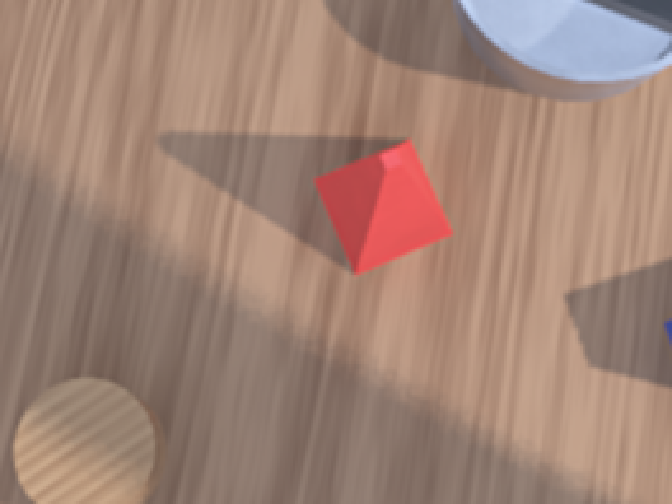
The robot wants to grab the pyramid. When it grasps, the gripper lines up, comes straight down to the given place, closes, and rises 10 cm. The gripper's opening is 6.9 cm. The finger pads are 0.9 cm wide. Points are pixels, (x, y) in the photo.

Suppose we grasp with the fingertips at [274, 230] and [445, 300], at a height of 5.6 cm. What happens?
The fingers miss it, and close on air.
